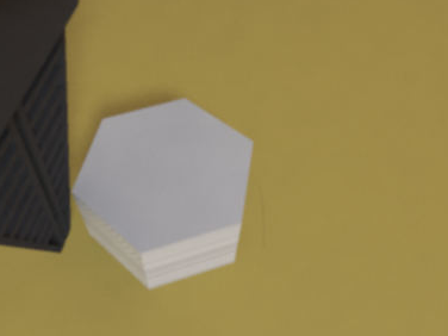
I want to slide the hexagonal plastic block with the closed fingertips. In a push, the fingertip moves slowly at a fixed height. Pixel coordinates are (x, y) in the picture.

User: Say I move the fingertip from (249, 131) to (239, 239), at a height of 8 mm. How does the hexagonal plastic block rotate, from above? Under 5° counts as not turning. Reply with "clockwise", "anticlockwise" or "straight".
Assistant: clockwise
